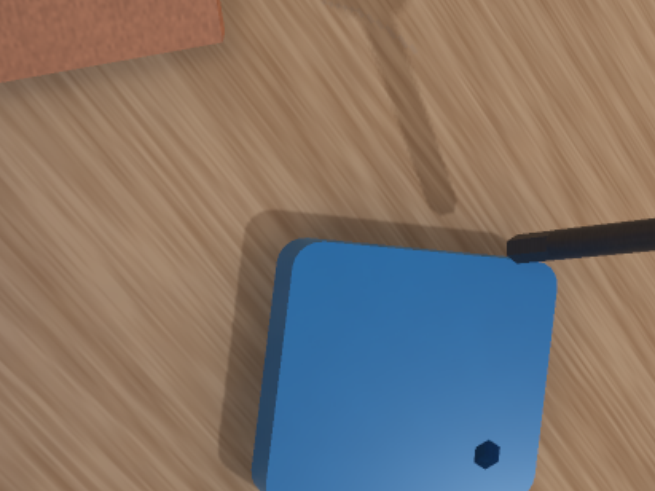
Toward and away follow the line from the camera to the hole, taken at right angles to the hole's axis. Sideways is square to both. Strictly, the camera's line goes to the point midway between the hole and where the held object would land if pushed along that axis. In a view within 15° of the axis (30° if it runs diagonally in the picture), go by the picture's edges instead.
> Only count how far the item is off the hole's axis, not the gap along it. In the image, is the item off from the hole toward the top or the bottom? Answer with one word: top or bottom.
top

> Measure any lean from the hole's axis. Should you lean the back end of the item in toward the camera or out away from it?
toward

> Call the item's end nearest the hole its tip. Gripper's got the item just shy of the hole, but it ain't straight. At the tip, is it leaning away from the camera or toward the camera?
Toward

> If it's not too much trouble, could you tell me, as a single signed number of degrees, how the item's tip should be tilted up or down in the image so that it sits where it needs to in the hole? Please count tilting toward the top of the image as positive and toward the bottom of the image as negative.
+13°

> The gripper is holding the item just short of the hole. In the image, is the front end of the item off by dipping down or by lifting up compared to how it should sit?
down

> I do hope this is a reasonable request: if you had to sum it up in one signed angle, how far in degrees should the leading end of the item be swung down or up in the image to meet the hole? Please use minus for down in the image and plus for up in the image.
+13°
